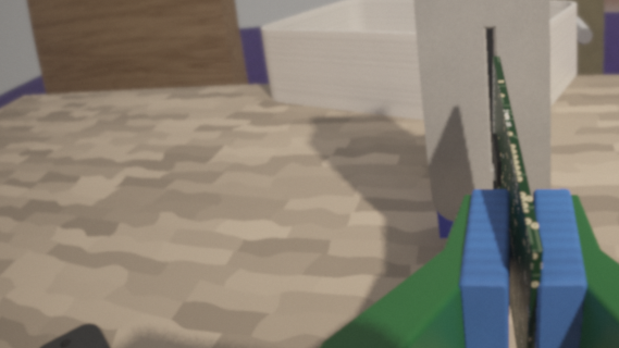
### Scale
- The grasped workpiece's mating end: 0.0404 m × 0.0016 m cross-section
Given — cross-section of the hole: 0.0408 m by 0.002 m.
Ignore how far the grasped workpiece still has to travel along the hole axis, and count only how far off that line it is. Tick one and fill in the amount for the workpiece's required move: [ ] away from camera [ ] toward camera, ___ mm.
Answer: Toward camera, 2.4 mm
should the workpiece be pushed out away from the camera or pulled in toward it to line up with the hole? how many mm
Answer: pulled in toward the camera, 2.4 mm
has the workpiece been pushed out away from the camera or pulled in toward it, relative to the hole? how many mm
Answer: pushed out away from the camera, 2.4 mm
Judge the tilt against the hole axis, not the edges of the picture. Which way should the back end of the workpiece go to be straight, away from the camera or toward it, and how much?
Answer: Toward the camera, 10 degrees.
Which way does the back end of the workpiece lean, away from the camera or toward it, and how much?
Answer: Away from the camera, 10 degrees.
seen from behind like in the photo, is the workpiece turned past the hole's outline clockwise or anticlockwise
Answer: clockwise
